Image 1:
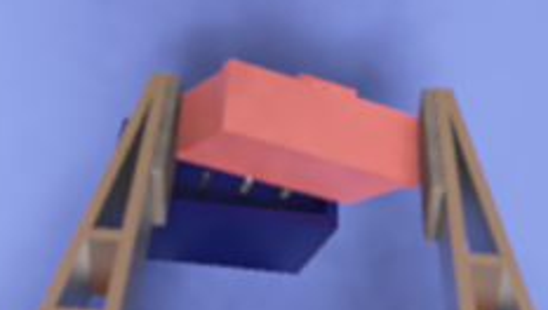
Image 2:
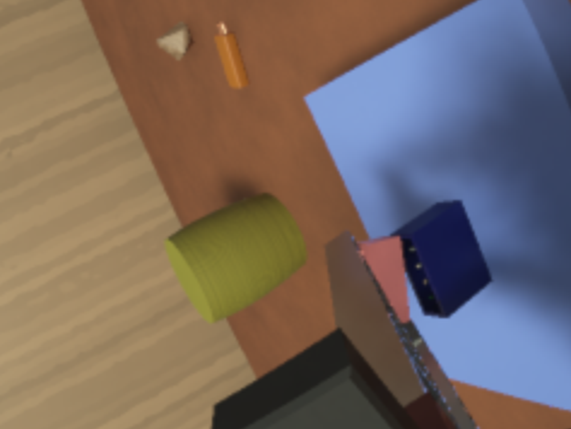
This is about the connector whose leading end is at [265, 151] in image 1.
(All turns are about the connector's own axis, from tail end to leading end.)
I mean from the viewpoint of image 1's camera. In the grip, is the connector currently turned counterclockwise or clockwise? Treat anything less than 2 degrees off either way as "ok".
clockwise
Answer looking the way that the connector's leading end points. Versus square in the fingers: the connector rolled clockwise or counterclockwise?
clockwise
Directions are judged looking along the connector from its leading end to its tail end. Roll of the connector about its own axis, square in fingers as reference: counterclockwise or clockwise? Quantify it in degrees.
3 degrees counterclockwise
